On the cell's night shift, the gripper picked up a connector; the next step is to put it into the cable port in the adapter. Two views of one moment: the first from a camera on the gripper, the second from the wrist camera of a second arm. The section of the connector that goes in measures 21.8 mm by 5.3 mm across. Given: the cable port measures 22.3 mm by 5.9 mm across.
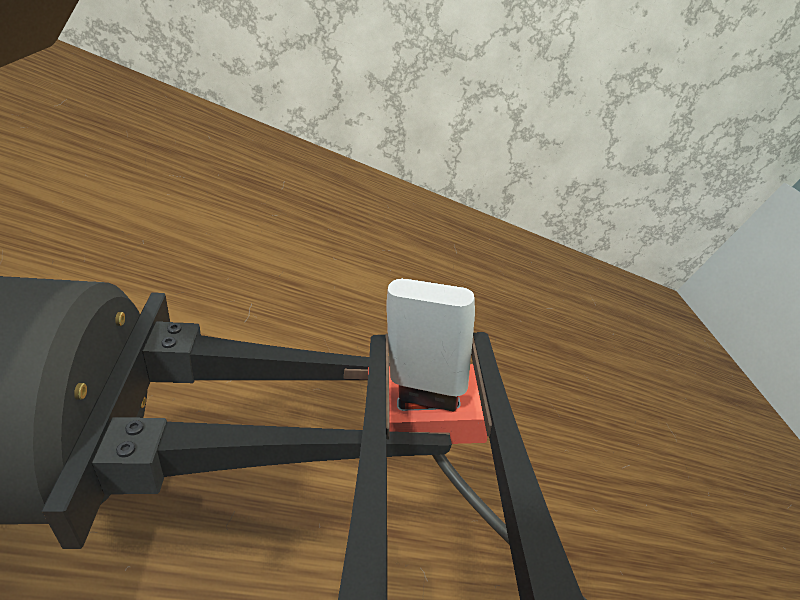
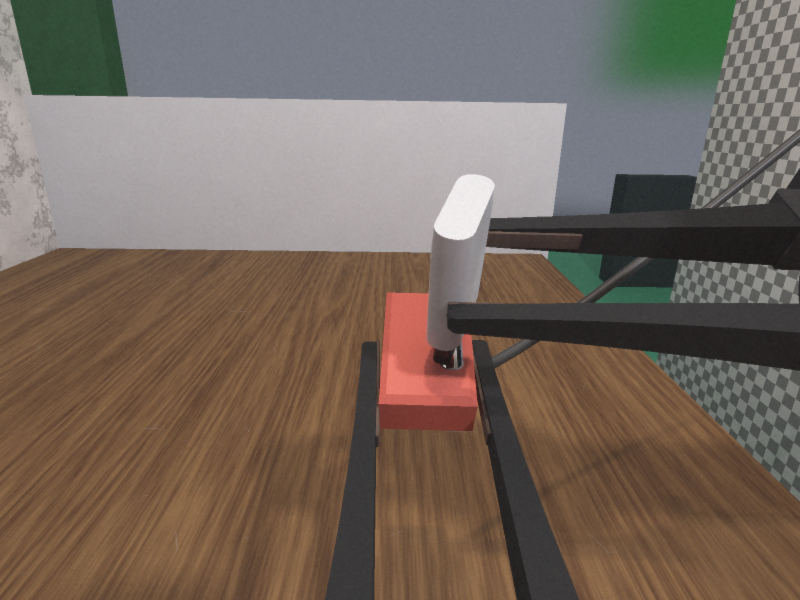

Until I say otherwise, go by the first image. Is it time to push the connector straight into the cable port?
Not yet. Roll the connector 18.5° counterclockwise, as seen from its back end. Then guide it straight in.

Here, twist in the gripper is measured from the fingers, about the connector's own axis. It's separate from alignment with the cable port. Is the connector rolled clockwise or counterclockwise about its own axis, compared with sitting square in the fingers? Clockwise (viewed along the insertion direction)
clockwise
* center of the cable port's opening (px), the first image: (428,402)
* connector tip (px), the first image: (428,400)
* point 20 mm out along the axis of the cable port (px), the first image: (429,364)
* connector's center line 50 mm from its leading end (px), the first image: (430,292)
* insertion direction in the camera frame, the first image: [0.01, 0.79, 0.61]
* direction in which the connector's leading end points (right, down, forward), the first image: [0.02, 0.79, 0.61]
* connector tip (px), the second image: (450,337)
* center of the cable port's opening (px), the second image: (450,339)
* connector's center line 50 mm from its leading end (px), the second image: (465,205)
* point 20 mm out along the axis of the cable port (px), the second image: (455,294)
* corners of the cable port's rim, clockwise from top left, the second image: (440,312), (458,312), (461,368), (442,367)
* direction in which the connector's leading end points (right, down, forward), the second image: [0.00, 0.69, 0.73]
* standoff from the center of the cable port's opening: 0.8 mm
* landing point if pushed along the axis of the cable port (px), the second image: (450,339)
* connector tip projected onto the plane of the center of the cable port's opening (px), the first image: (428,402)
